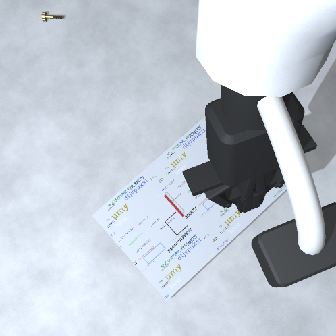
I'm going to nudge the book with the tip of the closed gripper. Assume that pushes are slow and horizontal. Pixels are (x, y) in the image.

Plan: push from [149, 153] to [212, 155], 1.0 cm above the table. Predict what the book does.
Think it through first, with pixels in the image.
In the image, it goes mostly right.
The center of mass is at [189, 202].
The push's line passes above the center of mass.
Pushing right, above the center of mass, turns it clockwise.
Answer: It slides, and turns clockwise by about 25° (seen from above).
